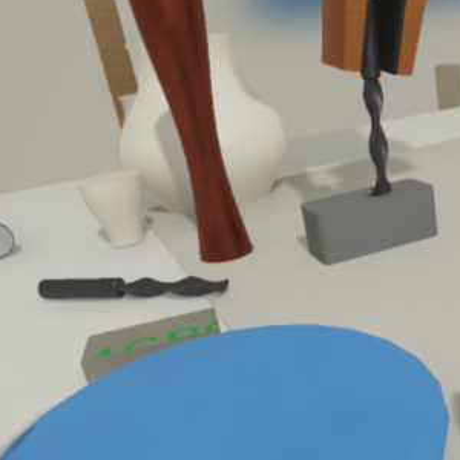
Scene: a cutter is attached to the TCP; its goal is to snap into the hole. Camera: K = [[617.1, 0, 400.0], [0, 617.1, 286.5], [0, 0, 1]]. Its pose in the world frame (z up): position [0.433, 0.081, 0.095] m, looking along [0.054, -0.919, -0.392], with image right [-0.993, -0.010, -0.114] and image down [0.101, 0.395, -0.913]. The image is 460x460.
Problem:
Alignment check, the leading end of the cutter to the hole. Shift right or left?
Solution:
left
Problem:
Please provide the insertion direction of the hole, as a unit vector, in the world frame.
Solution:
[0.00, 0.00, -1.00]
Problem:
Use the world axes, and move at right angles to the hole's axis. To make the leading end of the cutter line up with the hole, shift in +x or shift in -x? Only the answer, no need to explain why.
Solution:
+x
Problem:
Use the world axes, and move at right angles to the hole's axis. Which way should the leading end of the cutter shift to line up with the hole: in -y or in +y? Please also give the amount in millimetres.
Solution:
Hard to tell from this view: probably between 15.0 mm -y and 3.0 mm -y. A closer look or another angle would help.
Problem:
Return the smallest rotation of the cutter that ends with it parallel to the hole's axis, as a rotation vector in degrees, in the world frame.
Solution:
[-3, 1, 0]
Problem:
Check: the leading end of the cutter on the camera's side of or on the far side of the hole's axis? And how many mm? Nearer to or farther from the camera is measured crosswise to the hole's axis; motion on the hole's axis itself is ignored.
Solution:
Hard to tell from this view: somewhere between 16.0 mm to the camera's side and 3.0 mm to the camera's side. A closer look or another angle would help.
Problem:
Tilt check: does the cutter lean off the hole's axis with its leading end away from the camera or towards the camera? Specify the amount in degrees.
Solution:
3° towards
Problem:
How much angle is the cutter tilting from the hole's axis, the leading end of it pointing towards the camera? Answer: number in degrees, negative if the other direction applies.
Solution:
3
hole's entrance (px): [376, 193]
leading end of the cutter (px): [382, 192]
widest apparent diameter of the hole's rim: 23 px
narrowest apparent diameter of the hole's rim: 6 px
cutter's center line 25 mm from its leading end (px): [377, 136]
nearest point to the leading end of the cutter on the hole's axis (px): [376, 190]
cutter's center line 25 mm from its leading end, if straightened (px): [375, 137]
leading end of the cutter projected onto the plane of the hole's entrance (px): [383, 195]
